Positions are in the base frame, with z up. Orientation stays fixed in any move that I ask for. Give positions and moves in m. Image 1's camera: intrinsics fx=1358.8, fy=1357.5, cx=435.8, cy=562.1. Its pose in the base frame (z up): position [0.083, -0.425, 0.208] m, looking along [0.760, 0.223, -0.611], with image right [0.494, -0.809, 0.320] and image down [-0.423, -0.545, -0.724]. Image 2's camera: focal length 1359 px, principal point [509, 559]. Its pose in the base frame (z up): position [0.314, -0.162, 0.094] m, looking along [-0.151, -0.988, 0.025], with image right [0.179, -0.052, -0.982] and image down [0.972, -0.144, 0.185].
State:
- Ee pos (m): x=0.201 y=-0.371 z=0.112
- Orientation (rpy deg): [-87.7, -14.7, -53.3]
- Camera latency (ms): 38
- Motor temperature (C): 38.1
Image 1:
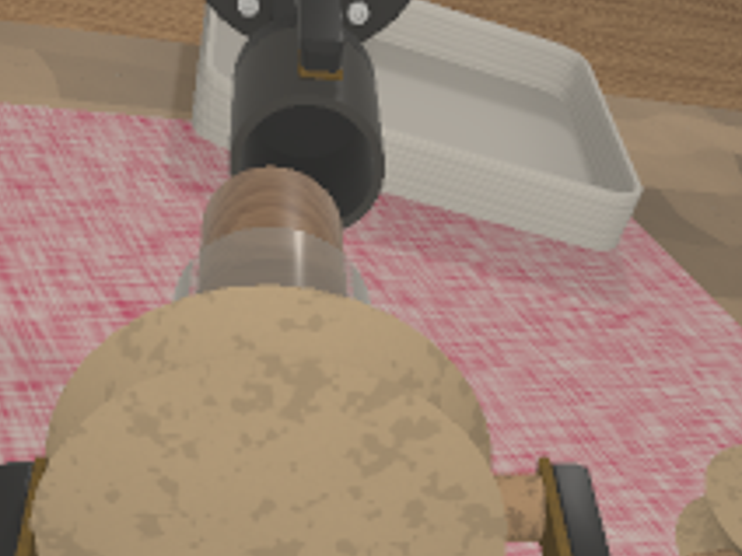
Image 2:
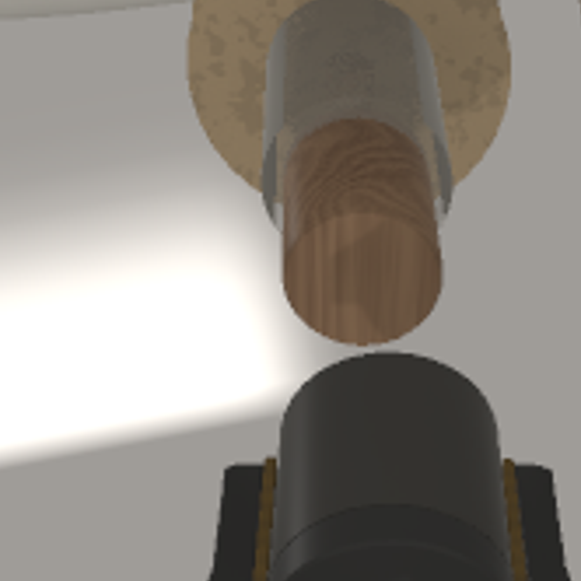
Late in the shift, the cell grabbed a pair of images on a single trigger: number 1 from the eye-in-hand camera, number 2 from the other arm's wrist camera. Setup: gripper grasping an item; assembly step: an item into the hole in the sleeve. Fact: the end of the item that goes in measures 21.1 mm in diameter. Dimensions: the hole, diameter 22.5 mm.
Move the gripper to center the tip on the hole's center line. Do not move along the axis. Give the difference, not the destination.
x=0.004 y=-0.005 z=-0.002

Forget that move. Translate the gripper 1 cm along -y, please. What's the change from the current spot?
x=0.000 y=-0.010 z=0.000
